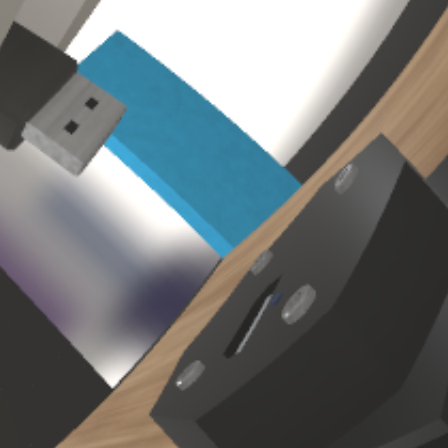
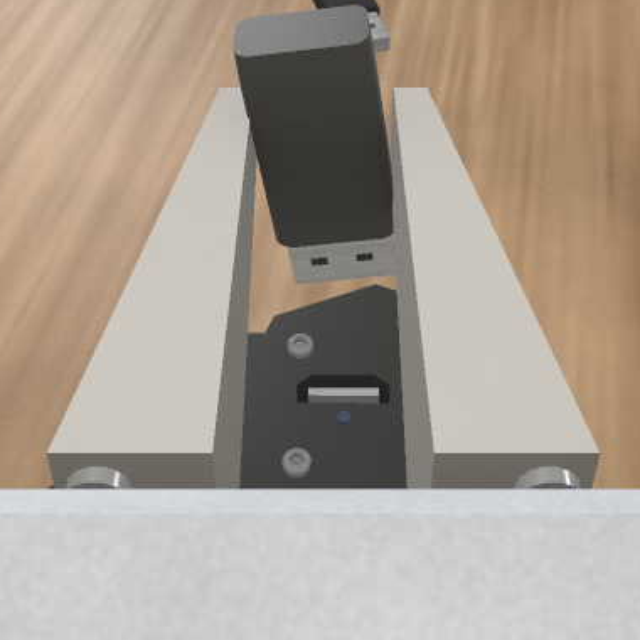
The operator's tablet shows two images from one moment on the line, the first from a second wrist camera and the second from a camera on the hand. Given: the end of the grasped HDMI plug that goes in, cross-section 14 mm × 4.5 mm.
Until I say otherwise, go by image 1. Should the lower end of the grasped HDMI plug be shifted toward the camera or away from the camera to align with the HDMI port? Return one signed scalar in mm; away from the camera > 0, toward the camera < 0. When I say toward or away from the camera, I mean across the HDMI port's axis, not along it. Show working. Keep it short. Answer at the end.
Image 1: leading end at (101, 145), HDMI port at (251, 319)
Image 2: leading end at (345, 268), HDMI port at (343, 388)
Let g be the gap along the axis, d the offset away from image 1's camera, and s the offset downward in image 1
s ≈ -2.6 mm
In image 1 it looks 29.6 mm out along the axis: 0.97 g + 0.25 d = 29.6
In image 2 it looks 0.1 mm across the axis (right is positive): 0.71 d - 0.71 s = 0.1
Solving: g = 31.1 mm, d = -2.5 mm
So: 2.5
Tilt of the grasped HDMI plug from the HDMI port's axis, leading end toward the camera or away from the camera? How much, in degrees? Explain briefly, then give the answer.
If it were straight, the grasped HDMI plug would be seen about 99° from end-on
It's seen about 93° from end-on
Its tail end leans 99 - 93 = 6° toward the camera, so its leading end points away from the camera
So: away, 6°
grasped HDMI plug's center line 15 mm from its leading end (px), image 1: (12, 82)
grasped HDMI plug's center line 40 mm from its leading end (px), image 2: (302, 38)
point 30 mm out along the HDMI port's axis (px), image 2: (345, 254)
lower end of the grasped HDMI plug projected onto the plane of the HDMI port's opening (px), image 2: (343, 408)
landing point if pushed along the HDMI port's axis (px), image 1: (268, 307)
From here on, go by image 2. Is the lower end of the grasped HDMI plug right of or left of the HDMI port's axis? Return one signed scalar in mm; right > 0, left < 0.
0.1
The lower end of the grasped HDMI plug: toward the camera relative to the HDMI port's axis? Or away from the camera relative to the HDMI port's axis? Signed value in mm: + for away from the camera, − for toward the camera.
-3.6
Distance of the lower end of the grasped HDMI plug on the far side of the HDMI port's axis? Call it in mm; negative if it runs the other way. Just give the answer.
-3.6
